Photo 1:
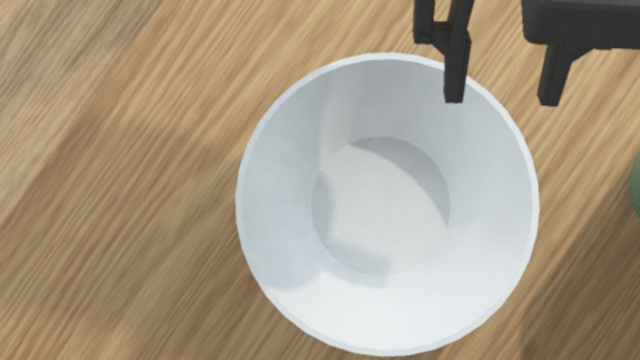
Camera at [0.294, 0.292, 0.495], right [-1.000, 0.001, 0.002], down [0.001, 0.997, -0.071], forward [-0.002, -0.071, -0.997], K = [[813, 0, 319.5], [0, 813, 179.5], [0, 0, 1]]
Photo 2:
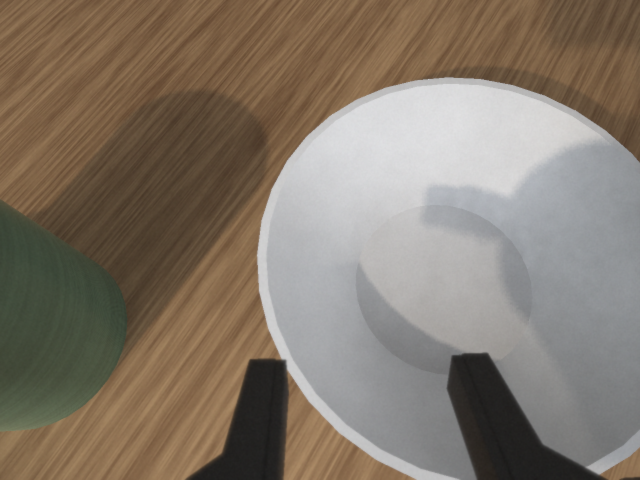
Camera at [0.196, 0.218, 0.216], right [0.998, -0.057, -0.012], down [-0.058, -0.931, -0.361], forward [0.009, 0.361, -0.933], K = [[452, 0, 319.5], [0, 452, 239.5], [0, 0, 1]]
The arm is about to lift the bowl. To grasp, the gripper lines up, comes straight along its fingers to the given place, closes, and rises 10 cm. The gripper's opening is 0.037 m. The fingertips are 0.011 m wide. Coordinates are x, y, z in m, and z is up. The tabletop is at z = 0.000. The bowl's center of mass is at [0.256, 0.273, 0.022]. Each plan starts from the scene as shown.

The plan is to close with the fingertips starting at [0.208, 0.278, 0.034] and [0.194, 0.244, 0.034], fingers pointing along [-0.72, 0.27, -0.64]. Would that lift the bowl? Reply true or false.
false

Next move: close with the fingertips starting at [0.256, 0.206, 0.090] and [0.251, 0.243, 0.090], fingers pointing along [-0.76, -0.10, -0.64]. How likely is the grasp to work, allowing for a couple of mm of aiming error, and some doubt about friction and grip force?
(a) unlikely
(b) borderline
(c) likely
a
